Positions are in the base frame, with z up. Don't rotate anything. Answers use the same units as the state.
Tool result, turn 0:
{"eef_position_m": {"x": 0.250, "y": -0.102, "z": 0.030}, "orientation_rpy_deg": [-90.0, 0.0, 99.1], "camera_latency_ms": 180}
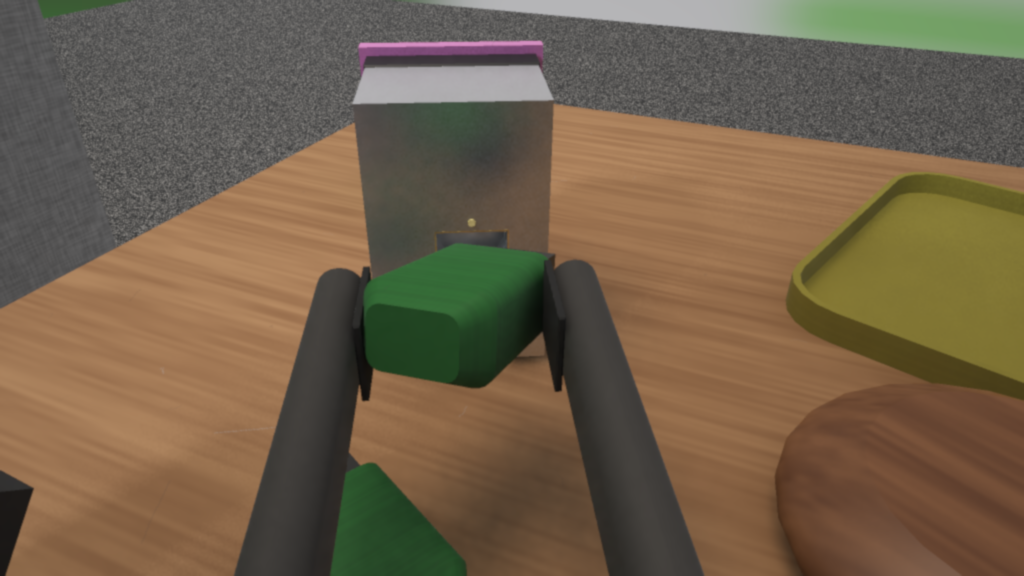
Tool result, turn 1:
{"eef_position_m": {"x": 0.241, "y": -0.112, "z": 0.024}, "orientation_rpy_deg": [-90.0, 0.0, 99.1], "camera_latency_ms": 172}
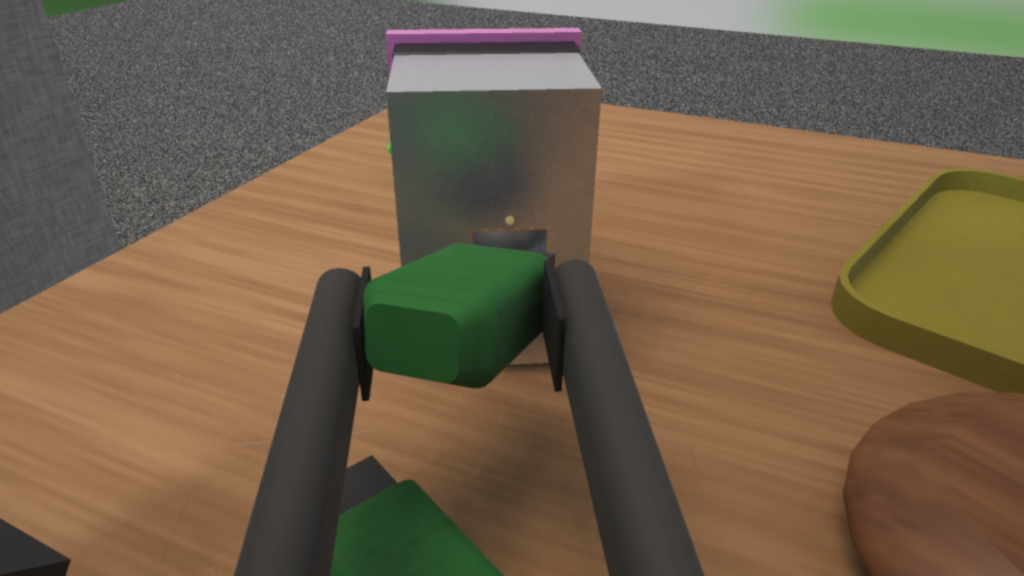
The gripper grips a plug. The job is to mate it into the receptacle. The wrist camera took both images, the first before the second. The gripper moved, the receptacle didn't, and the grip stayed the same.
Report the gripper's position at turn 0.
{"x": 0.250, "y": -0.102, "z": 0.030}
